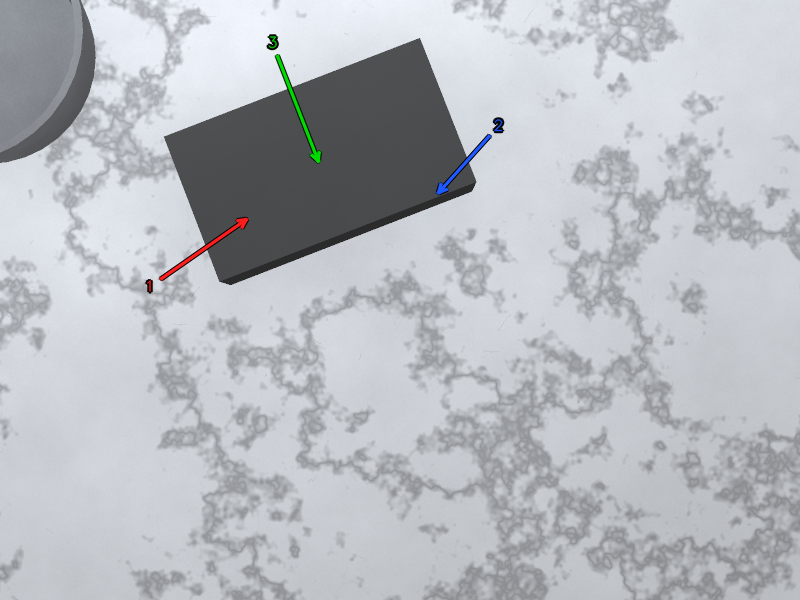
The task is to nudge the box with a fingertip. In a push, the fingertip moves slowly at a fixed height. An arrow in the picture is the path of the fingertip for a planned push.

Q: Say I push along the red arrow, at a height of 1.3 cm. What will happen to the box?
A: It slides along with almost no turn.
